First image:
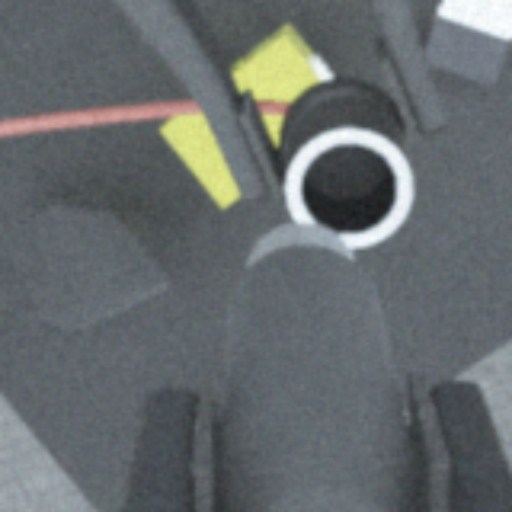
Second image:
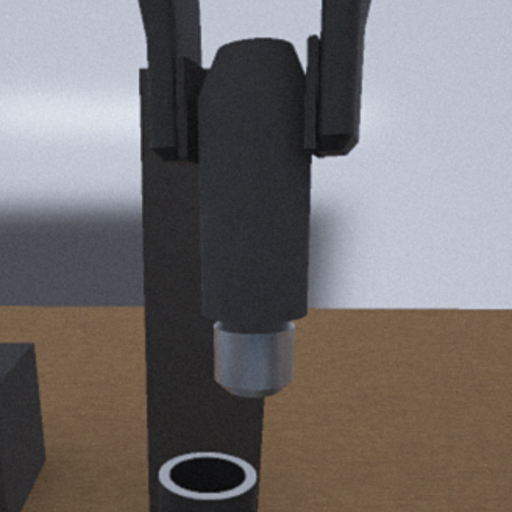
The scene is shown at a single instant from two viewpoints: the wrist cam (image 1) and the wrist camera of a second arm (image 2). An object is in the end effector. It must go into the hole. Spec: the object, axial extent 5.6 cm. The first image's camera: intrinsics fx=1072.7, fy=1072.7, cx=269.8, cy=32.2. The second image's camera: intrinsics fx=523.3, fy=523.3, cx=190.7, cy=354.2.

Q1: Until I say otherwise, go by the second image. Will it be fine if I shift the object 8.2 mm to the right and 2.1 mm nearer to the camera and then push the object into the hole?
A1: No. That move goes the wrong way. Shift the object 8.2 mm to the left and 2.1 mm nearer to the camera. Then push it straight in.
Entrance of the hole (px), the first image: [349, 189]
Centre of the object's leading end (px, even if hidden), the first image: [300, 266]
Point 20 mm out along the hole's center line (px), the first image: [356, 246]
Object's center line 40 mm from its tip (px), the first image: [313, 440]
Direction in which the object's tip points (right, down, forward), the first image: [0.00, -0.21, 0.98]
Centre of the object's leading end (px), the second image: [253, 388]
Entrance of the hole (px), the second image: [207, 474]
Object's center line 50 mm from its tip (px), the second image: [254, 89]
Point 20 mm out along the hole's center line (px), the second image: [208, 372]
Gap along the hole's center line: 16.6 mm
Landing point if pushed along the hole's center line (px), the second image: [250, 470]
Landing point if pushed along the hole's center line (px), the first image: [300, 217]
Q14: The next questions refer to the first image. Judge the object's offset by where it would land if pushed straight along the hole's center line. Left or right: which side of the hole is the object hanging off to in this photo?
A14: left
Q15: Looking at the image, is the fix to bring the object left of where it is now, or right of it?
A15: The fix is to bring it right.
